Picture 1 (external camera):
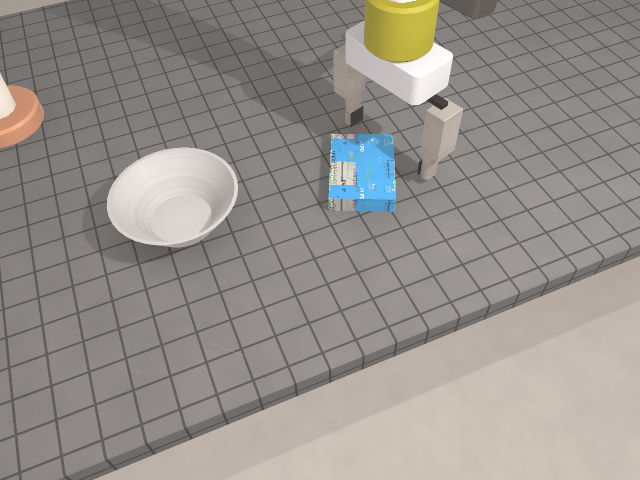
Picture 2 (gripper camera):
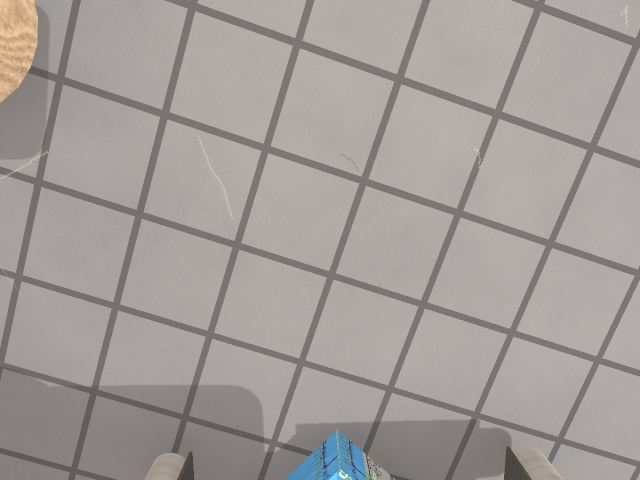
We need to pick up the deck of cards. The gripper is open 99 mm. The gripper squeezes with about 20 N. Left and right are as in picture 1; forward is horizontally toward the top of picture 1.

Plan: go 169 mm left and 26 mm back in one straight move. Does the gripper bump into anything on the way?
Yes
